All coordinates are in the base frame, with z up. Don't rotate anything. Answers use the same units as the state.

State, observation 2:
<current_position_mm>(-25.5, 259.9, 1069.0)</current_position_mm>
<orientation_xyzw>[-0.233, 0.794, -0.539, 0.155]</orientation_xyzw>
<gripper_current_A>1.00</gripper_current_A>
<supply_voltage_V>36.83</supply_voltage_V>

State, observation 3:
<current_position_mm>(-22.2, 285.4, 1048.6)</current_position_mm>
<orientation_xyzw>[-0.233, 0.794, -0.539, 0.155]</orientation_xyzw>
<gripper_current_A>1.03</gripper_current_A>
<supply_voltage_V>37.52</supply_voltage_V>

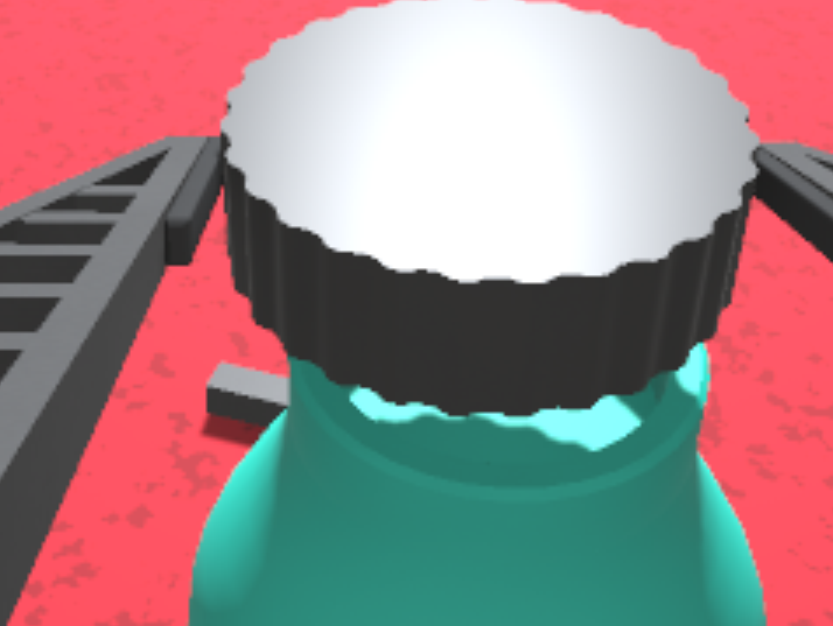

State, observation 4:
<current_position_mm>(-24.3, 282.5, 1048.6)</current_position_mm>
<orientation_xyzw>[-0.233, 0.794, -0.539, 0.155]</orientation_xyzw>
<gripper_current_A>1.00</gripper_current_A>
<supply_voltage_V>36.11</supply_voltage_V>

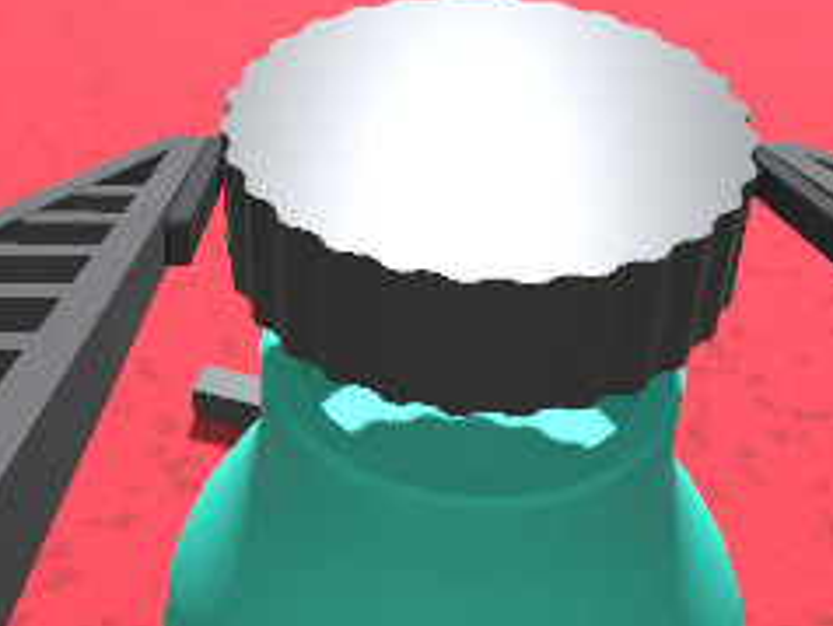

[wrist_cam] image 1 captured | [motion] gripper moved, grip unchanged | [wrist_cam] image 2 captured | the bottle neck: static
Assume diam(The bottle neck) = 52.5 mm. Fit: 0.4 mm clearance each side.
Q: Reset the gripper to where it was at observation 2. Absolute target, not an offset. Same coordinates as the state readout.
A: (-25.5, 259.9, 1069.0)

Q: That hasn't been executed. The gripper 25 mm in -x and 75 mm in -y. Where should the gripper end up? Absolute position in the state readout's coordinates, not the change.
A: (-49.3, 207.5, 1048.6)

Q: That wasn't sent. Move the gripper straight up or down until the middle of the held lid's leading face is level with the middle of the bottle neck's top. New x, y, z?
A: (-24.3, 282.5, 1032.6)
